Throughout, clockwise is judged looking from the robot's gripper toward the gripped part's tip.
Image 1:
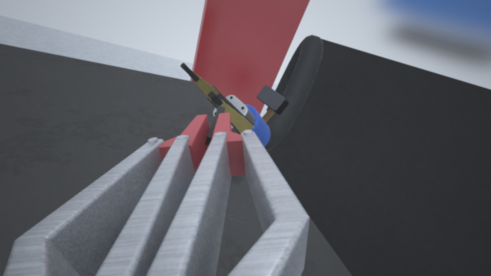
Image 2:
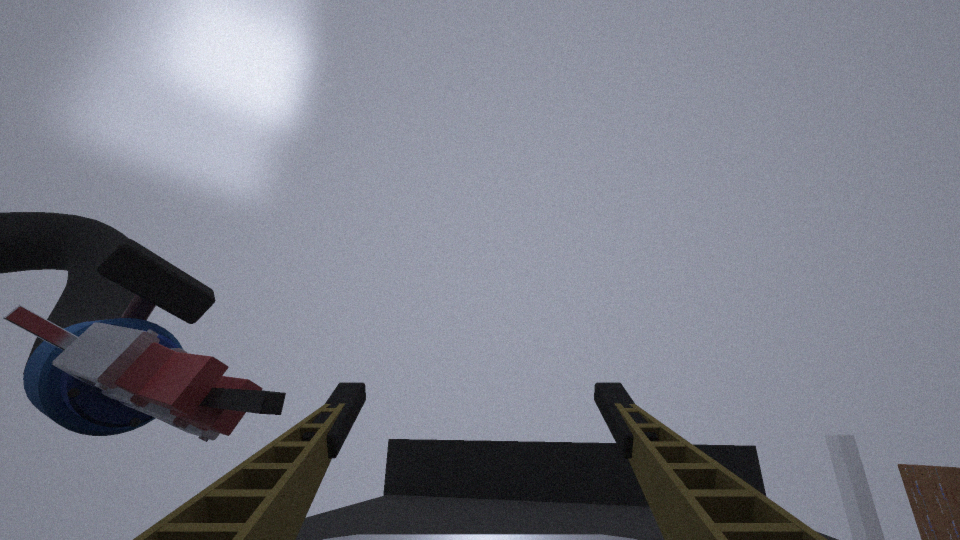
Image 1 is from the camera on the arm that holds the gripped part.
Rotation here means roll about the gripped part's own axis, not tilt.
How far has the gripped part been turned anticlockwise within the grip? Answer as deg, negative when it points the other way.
-24

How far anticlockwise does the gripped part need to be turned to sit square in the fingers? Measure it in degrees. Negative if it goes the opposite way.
24
